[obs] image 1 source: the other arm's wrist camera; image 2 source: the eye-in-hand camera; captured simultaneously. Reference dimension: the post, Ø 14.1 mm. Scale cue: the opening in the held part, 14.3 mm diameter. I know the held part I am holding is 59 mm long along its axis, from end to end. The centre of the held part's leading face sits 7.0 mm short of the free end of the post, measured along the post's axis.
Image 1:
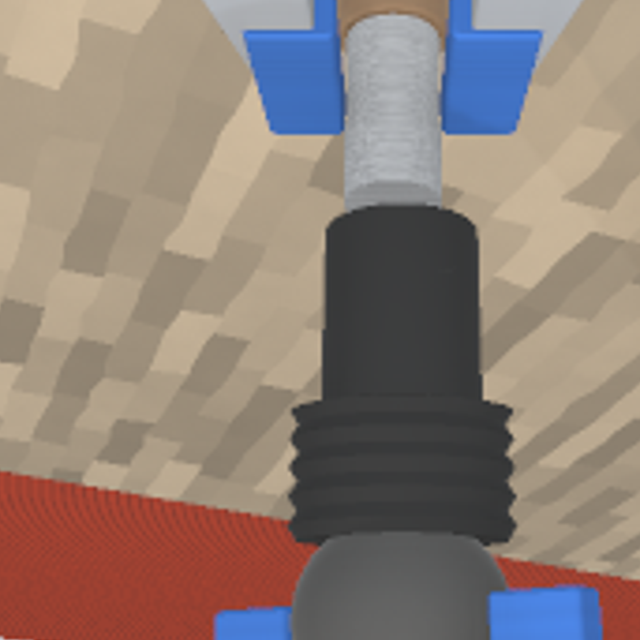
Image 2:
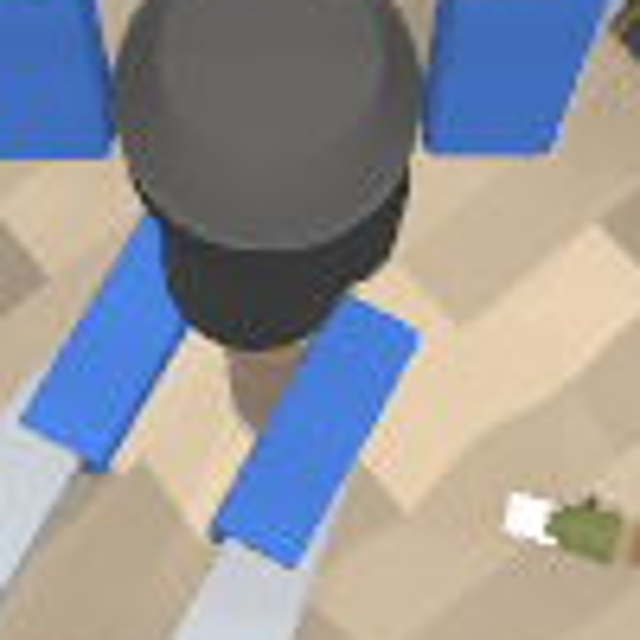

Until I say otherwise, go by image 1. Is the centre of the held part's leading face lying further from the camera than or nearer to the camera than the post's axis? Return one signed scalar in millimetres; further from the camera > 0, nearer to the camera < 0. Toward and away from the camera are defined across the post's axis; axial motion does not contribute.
-5
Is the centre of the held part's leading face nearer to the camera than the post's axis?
Yes
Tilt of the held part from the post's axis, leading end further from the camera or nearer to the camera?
Nearer
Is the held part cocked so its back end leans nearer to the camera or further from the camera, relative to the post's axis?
Further
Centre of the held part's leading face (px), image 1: (401, 231)
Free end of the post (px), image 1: (392, 203)
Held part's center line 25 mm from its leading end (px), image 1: (401, 414)
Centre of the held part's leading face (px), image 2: (255, 261)
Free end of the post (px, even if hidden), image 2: (287, 239)
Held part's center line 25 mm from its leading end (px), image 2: (260, 188)
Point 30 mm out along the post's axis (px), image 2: (289, 165)
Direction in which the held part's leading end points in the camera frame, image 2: [-0.02, 0.26, 0.97]
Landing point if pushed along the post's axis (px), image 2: (256, 275)
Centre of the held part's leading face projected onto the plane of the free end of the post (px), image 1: (401, 186)
